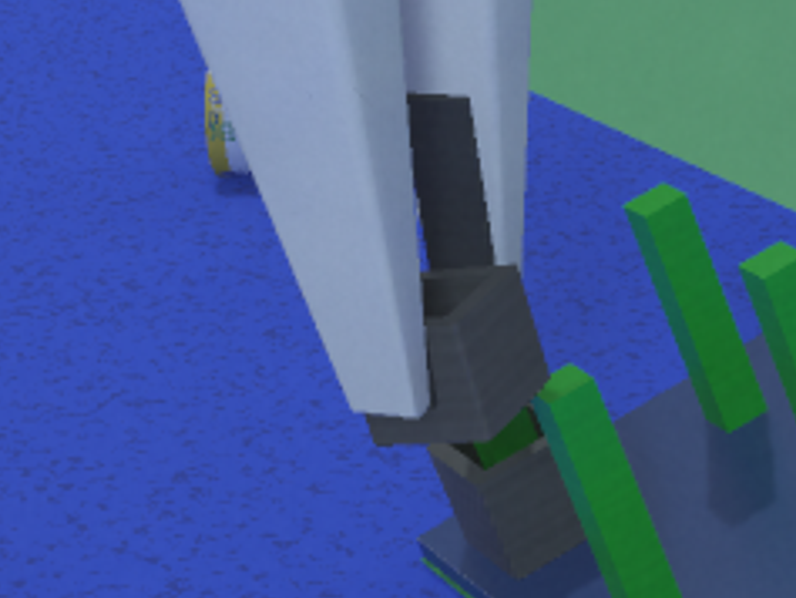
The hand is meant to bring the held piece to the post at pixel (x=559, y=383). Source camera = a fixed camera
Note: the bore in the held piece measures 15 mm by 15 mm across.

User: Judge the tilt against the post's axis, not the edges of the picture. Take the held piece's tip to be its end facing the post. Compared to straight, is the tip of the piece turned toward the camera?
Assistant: Yes
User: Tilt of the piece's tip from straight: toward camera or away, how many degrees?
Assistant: Toward, 5°
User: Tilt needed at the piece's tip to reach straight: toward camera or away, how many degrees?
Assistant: Away, 5°
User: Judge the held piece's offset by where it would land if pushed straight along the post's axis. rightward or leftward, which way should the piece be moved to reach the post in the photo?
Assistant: rightward
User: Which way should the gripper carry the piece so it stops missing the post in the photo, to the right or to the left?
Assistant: It should carry it to the right.
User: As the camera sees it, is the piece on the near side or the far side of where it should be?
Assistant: the near side
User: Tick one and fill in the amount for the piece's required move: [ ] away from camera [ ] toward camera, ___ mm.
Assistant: Away from camera, 3 mm
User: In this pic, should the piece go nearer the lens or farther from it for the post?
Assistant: Farther
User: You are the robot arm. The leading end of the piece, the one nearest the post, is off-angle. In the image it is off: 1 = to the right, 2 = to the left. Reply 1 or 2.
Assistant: 2
